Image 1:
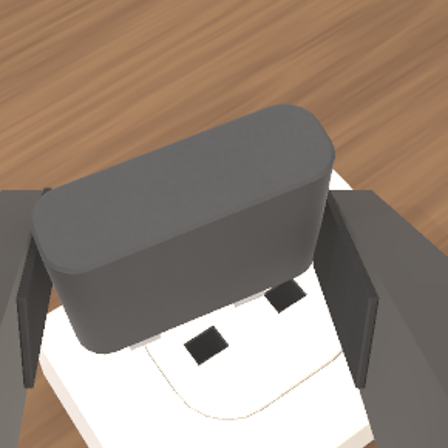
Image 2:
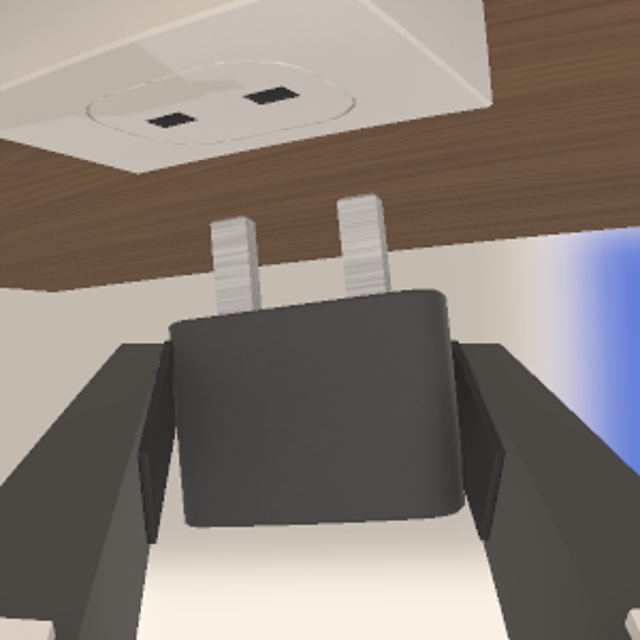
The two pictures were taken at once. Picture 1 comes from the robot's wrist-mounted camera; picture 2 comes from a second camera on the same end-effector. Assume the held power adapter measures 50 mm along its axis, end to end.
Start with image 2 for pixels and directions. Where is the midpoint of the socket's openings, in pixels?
(219, 108)

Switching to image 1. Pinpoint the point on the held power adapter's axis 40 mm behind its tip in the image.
(186, 215)

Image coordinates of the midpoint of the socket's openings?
(246, 319)

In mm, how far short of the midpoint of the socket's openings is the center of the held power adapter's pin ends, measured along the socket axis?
20.3 mm

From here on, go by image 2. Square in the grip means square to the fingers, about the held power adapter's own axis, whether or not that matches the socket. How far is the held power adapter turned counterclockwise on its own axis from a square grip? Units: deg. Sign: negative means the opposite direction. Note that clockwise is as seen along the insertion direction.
21.8

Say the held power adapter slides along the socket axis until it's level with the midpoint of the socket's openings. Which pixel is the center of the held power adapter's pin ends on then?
(291, 91)

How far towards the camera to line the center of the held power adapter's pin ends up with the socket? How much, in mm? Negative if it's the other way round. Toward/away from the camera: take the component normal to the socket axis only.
-8.4

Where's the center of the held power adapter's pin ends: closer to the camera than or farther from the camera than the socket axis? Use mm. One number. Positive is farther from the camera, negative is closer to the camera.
-8.4

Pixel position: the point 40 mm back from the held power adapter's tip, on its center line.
(316, 457)

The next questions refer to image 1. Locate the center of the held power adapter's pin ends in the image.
(194, 315)

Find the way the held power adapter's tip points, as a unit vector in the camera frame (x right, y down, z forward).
[0.09, 0.52, 0.85]

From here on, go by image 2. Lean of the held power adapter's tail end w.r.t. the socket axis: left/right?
right

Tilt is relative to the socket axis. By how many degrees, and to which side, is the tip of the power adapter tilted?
3.8° to the left

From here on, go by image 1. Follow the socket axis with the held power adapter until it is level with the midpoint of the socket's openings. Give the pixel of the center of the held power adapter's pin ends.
(191, 354)

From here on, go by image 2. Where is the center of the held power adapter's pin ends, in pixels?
(294, 209)

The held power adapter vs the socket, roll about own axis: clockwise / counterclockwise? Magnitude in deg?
clockwise, 11.7°

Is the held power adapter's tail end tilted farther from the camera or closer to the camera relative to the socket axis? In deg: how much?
closer, 2.5°

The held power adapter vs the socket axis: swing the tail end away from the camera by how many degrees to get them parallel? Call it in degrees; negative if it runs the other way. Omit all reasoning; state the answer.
2.5

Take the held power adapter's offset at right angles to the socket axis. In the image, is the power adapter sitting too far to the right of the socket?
Yes

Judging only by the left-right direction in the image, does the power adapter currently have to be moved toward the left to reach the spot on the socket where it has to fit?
Yes

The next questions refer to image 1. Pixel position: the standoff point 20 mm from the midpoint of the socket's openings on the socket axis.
(254, 277)

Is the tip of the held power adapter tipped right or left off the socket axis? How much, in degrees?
right, 3.3°
